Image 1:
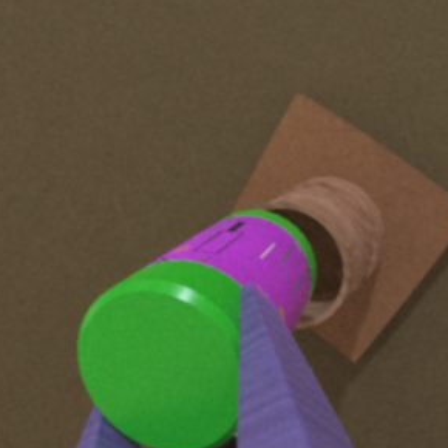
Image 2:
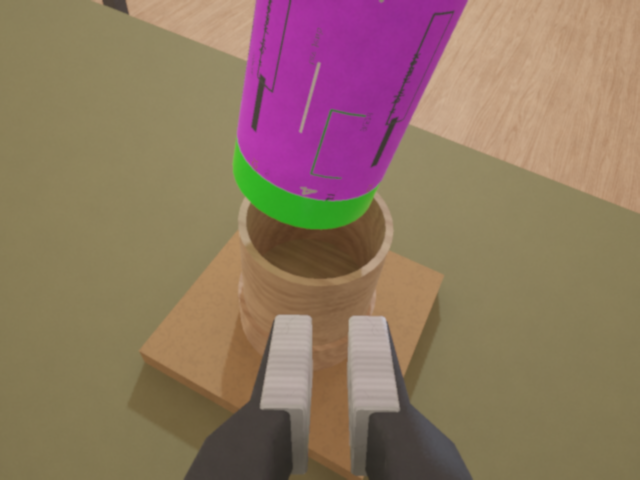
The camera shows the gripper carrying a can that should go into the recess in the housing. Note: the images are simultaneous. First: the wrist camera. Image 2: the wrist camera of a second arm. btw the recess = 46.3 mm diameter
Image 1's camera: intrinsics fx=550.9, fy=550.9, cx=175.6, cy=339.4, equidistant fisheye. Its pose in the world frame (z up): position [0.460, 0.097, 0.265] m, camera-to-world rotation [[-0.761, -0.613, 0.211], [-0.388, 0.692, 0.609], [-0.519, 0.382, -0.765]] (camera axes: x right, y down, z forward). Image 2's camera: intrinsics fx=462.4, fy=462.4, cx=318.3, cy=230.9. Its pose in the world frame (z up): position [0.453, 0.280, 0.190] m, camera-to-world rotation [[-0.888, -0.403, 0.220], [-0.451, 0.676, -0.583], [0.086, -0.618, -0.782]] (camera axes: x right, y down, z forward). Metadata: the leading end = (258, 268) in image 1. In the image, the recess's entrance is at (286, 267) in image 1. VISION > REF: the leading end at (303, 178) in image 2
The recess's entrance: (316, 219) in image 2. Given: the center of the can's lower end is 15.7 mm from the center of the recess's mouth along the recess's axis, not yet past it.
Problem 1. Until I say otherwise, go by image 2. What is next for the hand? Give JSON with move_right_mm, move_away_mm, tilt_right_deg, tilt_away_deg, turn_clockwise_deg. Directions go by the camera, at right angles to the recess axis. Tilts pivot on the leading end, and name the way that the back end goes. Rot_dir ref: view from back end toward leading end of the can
{"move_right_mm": 5.5, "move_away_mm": -2.7, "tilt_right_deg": -9, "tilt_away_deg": -3, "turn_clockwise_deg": 0}
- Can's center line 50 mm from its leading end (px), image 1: (215, 314)
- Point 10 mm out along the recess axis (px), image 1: (276, 274)
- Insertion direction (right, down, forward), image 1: [0.52, -0.38, 0.76]
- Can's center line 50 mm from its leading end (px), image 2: (351, 21)
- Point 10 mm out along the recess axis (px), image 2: (319, 199)
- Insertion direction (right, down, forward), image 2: [-0.09, 0.62, 0.78]
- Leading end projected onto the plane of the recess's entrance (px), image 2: (300, 211)
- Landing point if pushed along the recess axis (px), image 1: (274, 257)

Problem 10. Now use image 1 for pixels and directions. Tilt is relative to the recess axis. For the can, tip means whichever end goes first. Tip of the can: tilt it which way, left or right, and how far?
9° to the right

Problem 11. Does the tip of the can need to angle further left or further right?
Further right
